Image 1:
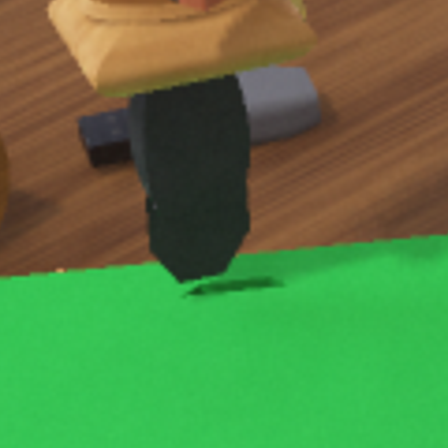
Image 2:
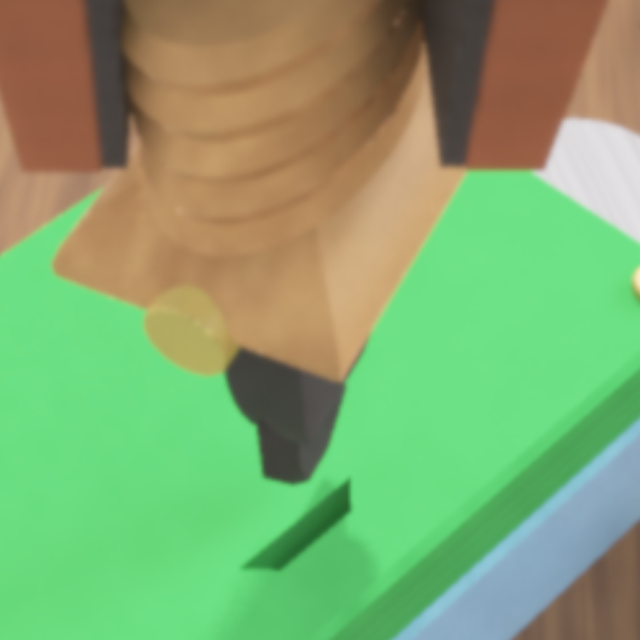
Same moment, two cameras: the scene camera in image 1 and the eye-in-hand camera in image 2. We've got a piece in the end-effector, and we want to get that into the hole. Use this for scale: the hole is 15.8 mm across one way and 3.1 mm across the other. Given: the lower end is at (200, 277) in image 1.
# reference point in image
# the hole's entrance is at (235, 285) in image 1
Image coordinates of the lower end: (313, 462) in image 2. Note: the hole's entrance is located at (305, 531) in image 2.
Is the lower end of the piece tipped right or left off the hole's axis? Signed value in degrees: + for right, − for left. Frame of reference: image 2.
3
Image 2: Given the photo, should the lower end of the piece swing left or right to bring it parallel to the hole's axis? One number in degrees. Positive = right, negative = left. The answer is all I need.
-3
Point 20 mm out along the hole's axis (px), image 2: (307, 412)
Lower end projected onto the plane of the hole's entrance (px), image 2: (313, 484)
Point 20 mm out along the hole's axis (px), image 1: (218, 164)
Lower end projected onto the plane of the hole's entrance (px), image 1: (204, 301)
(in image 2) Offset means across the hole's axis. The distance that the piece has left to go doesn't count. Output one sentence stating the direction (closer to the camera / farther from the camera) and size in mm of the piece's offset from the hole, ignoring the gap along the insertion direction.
The piece is 6 mm farther from the camera.
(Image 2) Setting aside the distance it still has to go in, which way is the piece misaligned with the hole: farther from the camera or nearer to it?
Farther
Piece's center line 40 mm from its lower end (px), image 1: (181, 29)
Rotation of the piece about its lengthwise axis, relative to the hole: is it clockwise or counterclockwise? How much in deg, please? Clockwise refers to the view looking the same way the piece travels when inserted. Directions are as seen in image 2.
Counterclockwise, 19°
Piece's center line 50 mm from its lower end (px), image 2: (286, 73)
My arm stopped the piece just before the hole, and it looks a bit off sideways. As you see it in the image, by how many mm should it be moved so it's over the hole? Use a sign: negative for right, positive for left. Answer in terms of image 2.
+1 mm
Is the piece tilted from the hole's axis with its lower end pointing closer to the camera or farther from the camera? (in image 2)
Farther
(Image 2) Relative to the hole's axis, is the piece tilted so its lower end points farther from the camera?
Yes
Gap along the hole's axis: 4 mm
